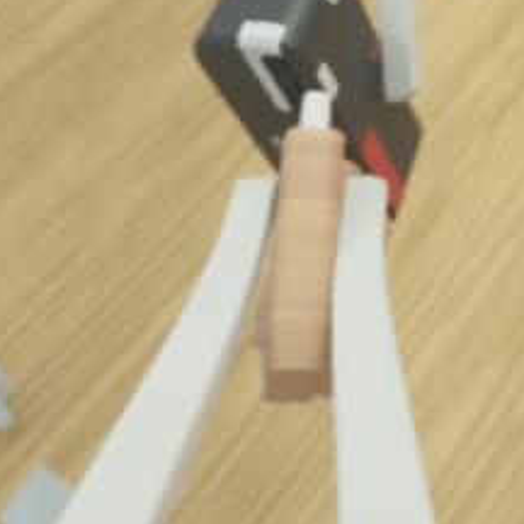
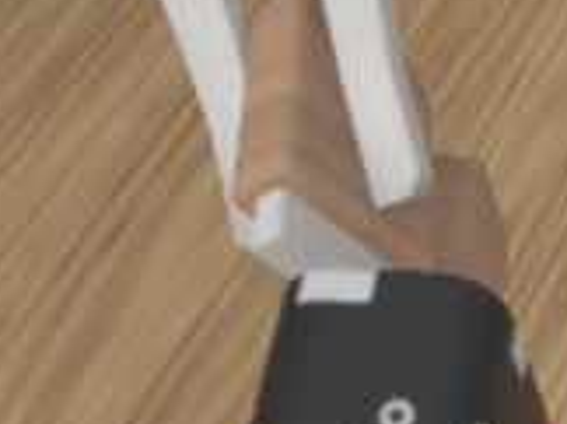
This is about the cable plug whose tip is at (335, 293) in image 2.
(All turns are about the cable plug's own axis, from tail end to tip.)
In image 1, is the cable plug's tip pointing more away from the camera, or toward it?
away

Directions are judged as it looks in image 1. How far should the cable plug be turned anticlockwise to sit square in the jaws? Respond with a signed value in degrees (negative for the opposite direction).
11.2

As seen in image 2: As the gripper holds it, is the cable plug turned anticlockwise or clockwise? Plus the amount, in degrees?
anticlockwise, 11.2 degrees
